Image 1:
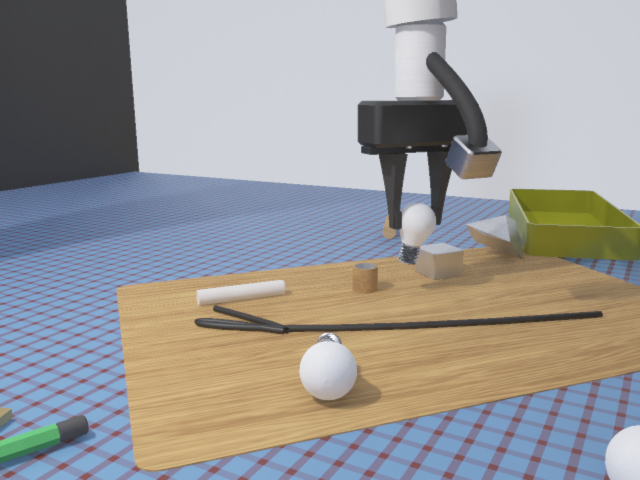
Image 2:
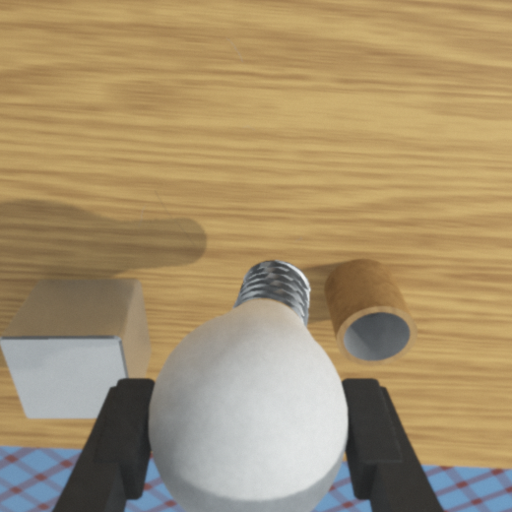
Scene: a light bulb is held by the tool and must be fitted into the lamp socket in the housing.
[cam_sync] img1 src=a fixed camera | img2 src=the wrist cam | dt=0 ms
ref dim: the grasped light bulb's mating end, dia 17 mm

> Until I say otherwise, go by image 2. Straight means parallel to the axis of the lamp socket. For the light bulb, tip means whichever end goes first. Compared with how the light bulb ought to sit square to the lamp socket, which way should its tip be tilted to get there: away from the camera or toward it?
Toward it
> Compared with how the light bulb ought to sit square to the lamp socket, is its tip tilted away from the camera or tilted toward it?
Away from the camera
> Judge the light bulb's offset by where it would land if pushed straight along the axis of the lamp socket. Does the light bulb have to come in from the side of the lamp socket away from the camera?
No
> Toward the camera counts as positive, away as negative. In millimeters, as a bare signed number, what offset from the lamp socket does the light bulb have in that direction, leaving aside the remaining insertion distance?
29.0
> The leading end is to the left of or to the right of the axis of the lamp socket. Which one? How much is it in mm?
left, 22.4 mm
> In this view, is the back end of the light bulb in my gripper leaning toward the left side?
Yes
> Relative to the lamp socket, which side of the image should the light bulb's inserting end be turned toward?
Left
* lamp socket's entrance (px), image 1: x=365, y=266
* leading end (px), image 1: x=406, y=262
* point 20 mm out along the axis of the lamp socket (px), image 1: x=365, y=244
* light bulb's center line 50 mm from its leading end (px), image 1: x=420, y=206
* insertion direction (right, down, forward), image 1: [0.01, 0.97, 0.23]
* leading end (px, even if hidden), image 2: x=276, y=287
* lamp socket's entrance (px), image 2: x=376, y=337
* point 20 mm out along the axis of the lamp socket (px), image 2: x=398, y=399
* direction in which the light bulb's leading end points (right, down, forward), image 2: [0.19, -0.37, 0.91]
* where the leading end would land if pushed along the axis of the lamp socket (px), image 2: x=275, y=273
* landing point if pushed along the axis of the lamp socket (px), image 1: x=406, y=268
